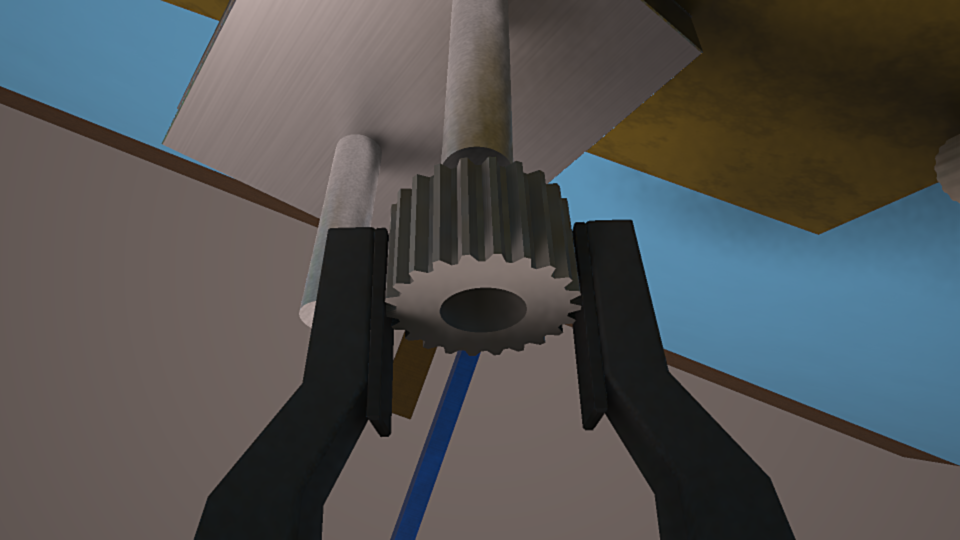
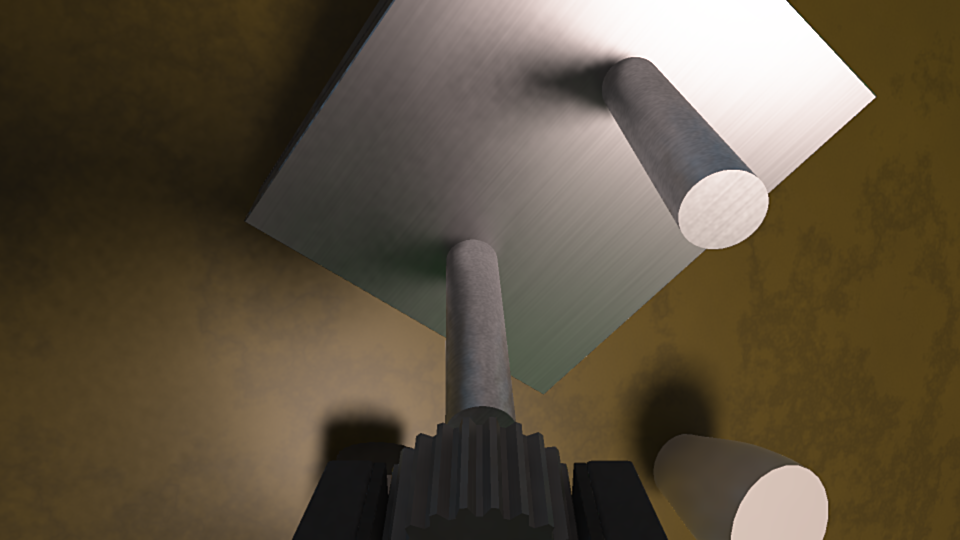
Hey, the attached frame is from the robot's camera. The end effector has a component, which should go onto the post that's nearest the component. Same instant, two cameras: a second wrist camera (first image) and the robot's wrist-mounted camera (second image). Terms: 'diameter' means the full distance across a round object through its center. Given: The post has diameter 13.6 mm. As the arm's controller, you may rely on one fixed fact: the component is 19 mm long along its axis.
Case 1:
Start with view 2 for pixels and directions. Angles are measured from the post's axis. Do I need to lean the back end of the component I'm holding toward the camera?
No.

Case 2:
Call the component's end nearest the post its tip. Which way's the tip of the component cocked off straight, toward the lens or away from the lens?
Away

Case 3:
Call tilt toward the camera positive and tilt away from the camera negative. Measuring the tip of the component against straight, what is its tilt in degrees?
-5°

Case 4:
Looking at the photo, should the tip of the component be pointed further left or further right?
It should be pointed further left.

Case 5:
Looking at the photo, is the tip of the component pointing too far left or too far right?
It's pointing too far right.

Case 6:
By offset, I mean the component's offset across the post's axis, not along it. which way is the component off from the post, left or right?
left

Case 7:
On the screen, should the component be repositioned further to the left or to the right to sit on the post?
It should be repositioned further to the right.

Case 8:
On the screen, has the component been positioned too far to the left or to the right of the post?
It has been positioned too far to the left.
